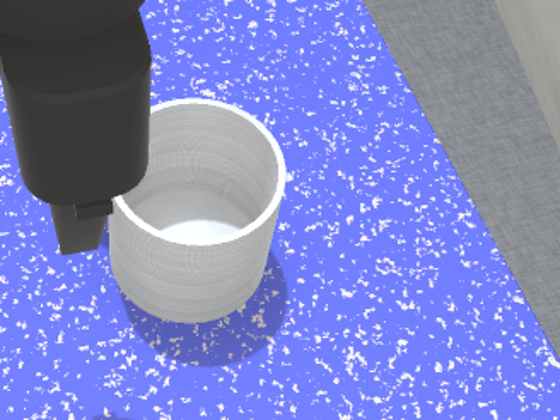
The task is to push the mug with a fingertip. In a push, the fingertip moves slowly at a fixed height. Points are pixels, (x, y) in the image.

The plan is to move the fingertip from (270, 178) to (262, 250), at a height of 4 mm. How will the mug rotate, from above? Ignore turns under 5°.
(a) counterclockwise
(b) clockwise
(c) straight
b

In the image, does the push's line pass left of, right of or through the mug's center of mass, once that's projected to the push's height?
Right of it

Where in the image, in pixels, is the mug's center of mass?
(181, 216)

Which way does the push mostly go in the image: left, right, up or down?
down
